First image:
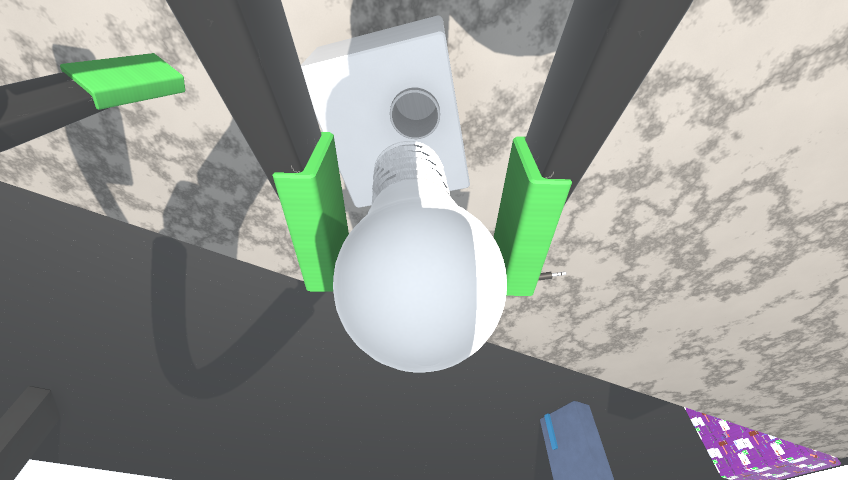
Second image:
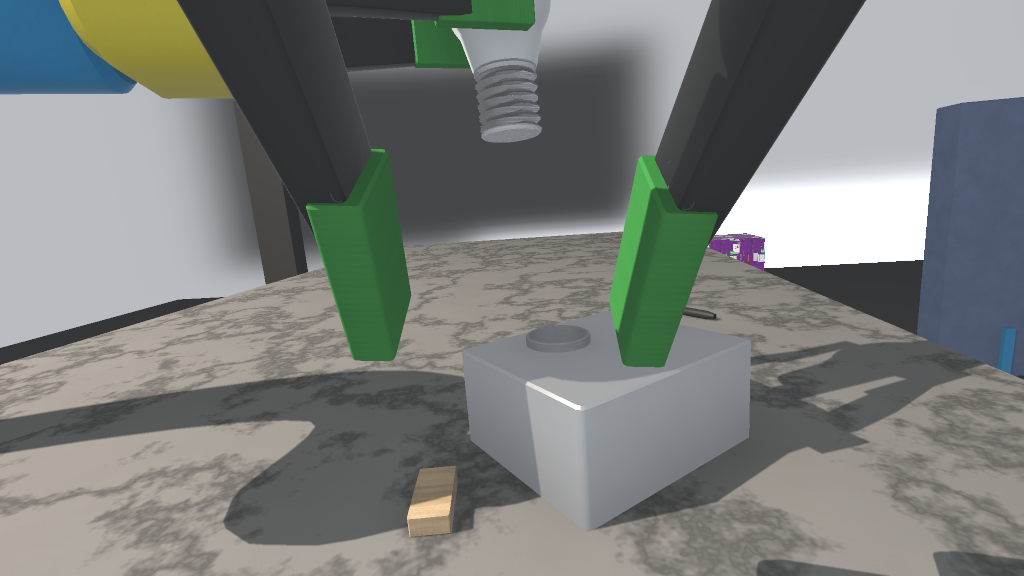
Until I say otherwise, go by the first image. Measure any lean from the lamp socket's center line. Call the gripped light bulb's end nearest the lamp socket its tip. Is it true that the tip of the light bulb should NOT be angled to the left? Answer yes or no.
yes

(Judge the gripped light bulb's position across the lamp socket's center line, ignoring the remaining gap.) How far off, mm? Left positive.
1 mm

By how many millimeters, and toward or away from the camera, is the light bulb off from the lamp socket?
15 mm toward the camera.

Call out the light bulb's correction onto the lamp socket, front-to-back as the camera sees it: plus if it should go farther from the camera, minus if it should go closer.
+15 mm

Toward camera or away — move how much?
15 mm away from the camera.
